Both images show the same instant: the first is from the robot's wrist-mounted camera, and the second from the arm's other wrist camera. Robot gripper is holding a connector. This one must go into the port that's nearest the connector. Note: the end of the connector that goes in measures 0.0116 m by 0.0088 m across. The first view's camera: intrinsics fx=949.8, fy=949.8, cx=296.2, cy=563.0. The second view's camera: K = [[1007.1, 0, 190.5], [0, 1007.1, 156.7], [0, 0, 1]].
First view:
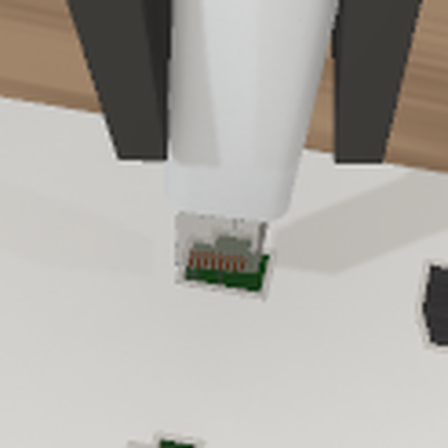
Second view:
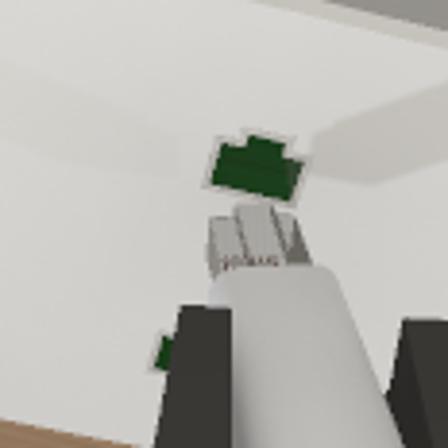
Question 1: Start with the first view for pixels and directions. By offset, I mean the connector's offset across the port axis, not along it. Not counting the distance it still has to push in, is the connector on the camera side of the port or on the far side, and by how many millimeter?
On the camera side, 4 mm.
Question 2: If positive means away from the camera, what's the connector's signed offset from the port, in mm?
-4 mm
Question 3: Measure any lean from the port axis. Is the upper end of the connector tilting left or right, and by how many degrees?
Right, 8.8 degrees
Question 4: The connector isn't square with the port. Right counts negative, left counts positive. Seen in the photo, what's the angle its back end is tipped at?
-8.8°
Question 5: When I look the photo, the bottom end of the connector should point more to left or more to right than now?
right
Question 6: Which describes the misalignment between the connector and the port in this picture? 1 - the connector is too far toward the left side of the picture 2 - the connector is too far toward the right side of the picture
1
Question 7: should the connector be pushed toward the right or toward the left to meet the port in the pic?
toward the right
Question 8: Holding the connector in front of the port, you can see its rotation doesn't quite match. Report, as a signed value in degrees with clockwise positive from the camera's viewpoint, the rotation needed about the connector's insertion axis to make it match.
+11.2 degrees
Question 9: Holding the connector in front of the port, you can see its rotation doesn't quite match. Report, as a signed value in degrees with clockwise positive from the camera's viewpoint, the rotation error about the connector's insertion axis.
-11.2 degrees
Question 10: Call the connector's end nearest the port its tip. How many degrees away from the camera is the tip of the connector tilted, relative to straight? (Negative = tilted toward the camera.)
1.8°
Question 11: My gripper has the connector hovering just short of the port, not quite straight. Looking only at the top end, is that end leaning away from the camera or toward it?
Toward the camera.
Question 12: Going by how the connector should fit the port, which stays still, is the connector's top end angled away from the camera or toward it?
The top end is angled 1.8 degrees toward the camera.
